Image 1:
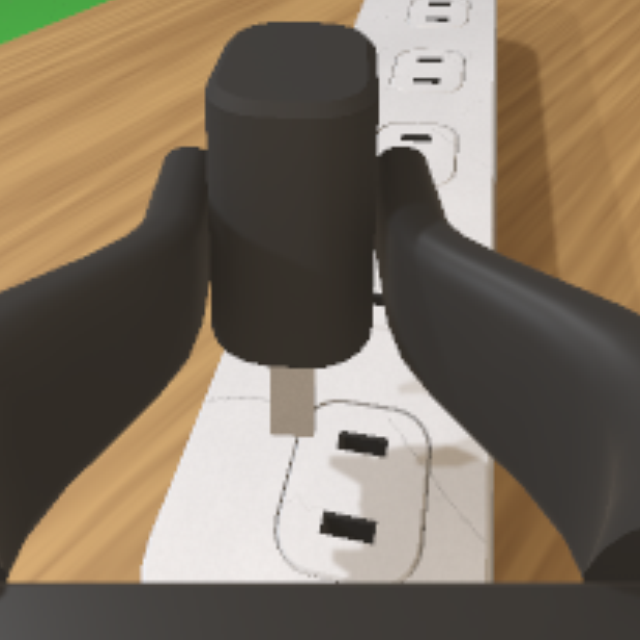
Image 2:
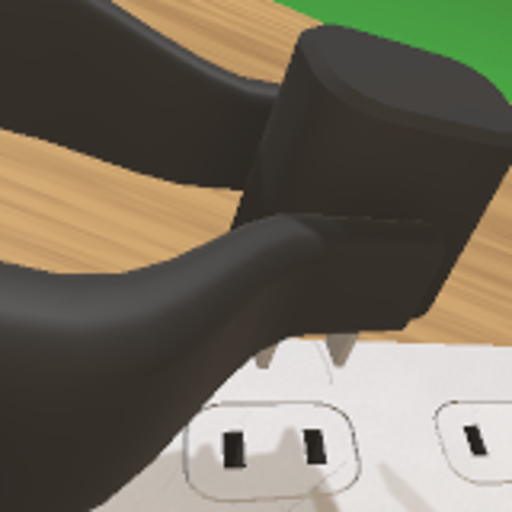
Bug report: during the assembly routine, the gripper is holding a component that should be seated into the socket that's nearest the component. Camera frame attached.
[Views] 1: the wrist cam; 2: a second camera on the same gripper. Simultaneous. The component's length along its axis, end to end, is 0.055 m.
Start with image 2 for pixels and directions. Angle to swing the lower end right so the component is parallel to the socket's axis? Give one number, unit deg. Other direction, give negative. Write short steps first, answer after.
Lower end at [296, 355]
50 mm back along its center line: [410, 110]
If it were straight, that would be at [358, 85]
The difference has a component of 55.3 px right
At about 7.8 px/mm, that's 55.3 / 7.8 = 7.1 mm
Its top leans asin(7.1 / 50) = 8° that way, so its lower end points left
Answer: +8

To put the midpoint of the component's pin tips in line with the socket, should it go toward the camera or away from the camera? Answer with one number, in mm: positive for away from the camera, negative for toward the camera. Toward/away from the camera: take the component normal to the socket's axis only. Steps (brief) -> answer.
Image 2: lower end at [296, 355], socket at [275, 448]
Image 1: lower end at [296, 397], socket at [355, 483]
Let g be the gap along the axis, d the offset away from image 2's camera, and s the offset to the right in image 2
s ≈ 0.0 mm
In image 2 it looks 15.5 mm out along the axis: 0.67 g + 0.75 d = 15.5
In image 1 it looks -7.7 mm across the axis (right is positive): -0.87 d + 0.5 s = -7.7
Solving: g = 13.2 mm, d = 8.9 mm
Answer: -8.9

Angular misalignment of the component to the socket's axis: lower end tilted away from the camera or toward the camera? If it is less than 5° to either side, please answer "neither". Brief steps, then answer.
If it were straight, the component would be seen about 48° from end-on
It's seen about 46° from end-on
Its top leans 48 - 46 = 2° toward the camera, so its lower end points away from the camera
Answer: neither

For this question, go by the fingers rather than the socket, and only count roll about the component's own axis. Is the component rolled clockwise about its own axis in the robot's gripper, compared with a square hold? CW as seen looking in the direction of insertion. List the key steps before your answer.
Across its lower end, its midline runs from [252, 356] to [337, 355]
Square in the fingers, that would run from [253, 359] to [335, 352]
So it's rolled about 5° clockwise
Answer: Yes

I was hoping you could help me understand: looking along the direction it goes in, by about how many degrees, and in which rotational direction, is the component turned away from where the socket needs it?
10° counterclockwise

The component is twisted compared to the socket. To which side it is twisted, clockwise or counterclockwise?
Counterclockwise

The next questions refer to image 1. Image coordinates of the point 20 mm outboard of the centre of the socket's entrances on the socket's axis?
[345, 385]

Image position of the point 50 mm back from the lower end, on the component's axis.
[296, 90]

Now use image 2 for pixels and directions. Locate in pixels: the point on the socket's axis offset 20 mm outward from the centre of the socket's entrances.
[295, 362]

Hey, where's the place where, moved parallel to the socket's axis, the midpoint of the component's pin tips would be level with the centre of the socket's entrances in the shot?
[283, 411]

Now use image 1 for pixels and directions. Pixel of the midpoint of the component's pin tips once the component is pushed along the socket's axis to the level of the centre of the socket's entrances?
[304, 460]

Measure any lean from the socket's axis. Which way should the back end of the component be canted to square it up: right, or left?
It should be canted left.

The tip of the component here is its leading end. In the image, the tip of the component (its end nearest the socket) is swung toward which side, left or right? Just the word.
left
